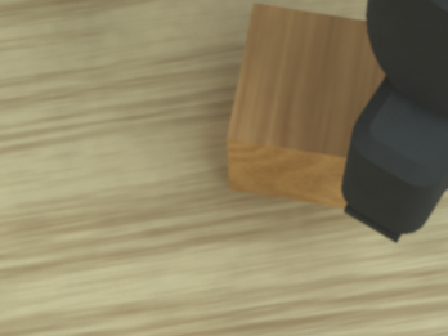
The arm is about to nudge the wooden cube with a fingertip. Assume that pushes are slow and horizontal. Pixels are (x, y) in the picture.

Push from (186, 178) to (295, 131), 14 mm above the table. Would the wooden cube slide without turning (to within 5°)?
No.
